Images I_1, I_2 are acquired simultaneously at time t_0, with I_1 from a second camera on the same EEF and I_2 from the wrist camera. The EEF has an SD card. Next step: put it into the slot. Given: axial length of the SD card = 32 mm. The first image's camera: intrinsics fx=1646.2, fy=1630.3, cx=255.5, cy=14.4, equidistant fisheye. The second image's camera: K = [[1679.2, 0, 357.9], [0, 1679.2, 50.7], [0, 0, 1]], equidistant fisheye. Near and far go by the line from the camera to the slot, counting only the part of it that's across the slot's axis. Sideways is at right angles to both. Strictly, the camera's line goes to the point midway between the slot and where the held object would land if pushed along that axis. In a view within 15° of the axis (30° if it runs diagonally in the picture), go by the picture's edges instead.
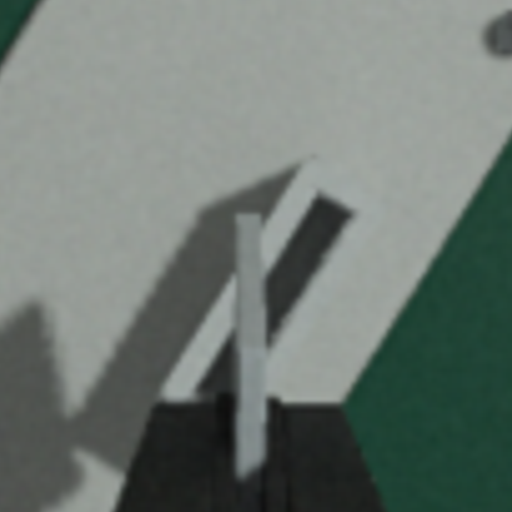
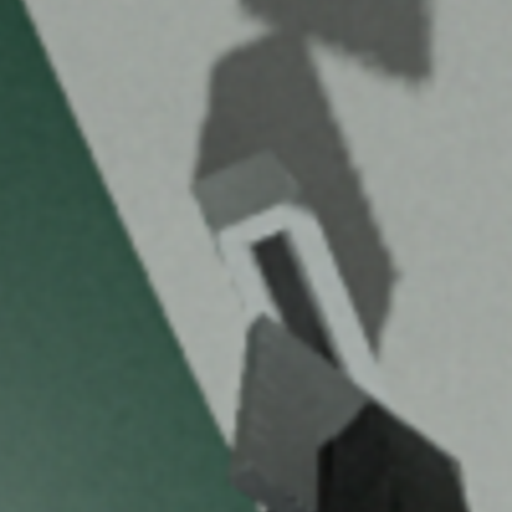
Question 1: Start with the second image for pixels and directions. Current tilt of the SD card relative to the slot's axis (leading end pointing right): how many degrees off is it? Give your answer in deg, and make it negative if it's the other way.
11.5

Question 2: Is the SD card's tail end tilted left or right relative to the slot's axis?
left

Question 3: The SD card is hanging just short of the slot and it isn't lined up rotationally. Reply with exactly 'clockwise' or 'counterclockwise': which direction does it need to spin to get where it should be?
clockwise

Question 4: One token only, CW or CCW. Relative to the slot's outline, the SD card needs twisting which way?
CW

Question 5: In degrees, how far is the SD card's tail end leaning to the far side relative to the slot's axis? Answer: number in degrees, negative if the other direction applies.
-10.9
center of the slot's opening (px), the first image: (266, 311)
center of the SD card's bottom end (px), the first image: (244, 331)
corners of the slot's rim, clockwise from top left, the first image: (316, 193), (351, 215), (217, 426), (183, 404)
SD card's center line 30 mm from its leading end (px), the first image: (248, 480)
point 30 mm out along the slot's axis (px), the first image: (235, 358)
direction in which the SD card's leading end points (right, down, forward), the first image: [-0.01, -0.21, 0.98]
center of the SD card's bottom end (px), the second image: (355, 395)
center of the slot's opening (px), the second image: (316, 345)
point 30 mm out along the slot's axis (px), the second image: (407, 495)
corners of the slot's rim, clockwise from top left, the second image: (250, 246), (289, 228), (378, 437), (341, 454)
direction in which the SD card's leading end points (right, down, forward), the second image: [-0.01, -0.21, 0.98]
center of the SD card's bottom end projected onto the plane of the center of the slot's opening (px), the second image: (320, 337)
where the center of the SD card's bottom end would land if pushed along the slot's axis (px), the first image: (257, 313)
